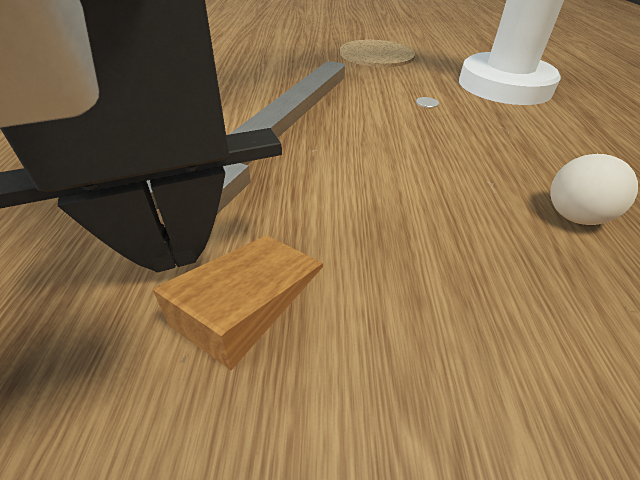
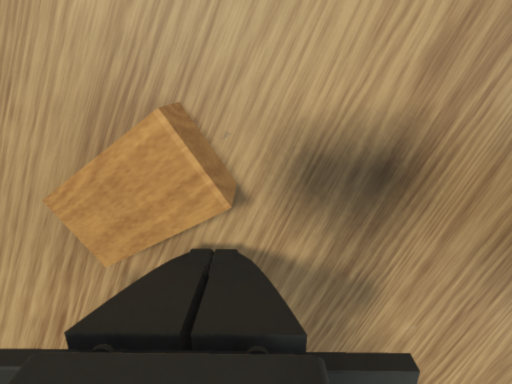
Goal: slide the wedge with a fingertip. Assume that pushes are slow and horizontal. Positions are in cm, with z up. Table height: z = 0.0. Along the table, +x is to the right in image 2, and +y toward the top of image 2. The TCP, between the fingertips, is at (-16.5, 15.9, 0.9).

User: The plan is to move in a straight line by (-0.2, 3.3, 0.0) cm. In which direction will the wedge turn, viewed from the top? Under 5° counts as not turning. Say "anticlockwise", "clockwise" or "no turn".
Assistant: anticlockwise
